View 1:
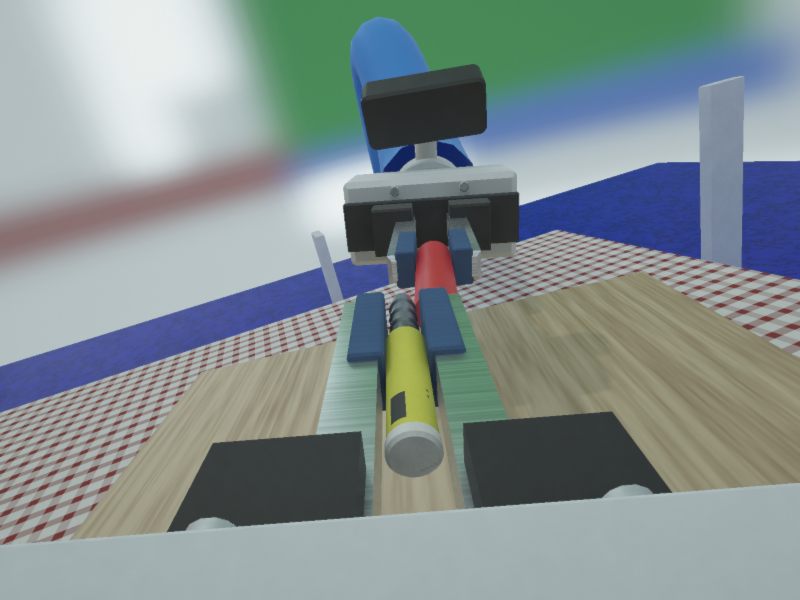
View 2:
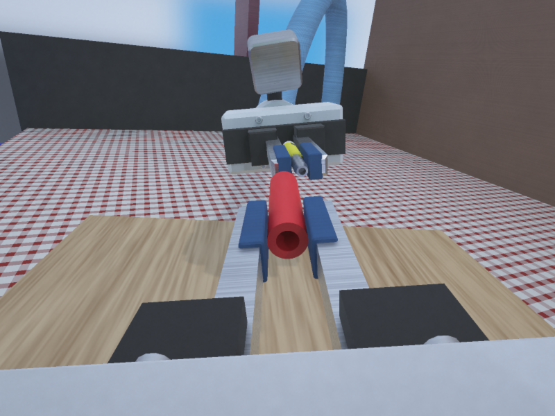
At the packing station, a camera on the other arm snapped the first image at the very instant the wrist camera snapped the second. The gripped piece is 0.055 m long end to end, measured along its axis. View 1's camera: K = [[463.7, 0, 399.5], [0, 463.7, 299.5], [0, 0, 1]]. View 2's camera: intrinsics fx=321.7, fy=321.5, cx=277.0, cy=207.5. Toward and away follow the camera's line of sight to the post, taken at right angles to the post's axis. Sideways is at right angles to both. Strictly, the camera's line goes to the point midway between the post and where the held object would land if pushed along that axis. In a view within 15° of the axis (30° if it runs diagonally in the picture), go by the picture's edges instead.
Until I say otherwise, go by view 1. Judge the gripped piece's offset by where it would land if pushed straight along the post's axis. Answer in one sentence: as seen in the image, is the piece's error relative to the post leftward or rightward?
Its error is rightward.
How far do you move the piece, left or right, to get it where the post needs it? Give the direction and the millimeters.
9 mm left
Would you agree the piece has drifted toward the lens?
No
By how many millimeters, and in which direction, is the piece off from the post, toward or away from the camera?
6 mm away from the camera
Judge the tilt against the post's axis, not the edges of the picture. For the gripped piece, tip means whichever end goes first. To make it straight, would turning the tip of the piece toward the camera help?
No
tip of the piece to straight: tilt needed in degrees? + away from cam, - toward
+2°
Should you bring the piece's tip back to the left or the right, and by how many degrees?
The right, 4°
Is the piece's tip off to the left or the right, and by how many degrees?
The left, 4°
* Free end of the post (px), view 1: (402, 302)
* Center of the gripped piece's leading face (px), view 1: (437, 313)
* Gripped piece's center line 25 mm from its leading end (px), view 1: (435, 283)
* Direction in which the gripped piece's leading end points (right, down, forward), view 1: [-0.05, 0.36, -0.93]
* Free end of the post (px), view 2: (302, 171)
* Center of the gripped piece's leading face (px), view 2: (283, 184)
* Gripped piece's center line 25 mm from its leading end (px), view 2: (285, 204)
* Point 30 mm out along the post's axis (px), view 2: (313, 191)
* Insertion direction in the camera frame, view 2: [-0.08, -0.36, 0.93]
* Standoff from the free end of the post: 2 mm
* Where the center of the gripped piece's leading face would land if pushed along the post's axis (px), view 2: (283, 183)
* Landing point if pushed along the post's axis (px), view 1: (438, 316)
